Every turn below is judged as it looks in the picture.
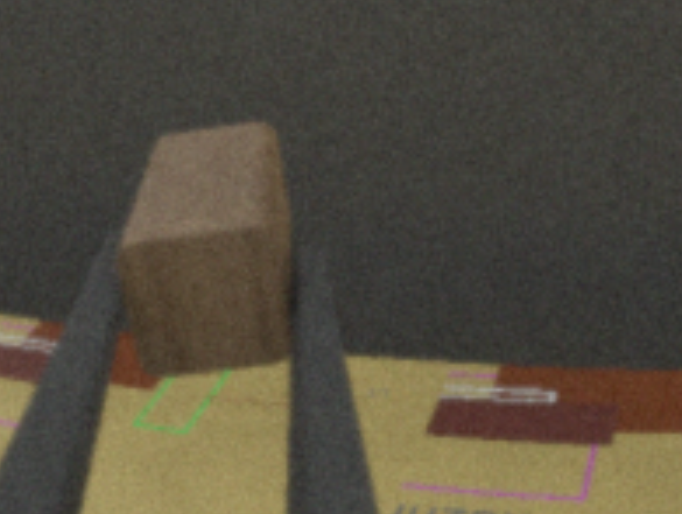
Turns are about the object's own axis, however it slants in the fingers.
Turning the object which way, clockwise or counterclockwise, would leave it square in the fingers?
Clockwise
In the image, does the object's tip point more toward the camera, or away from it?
Away
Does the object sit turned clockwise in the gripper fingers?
No
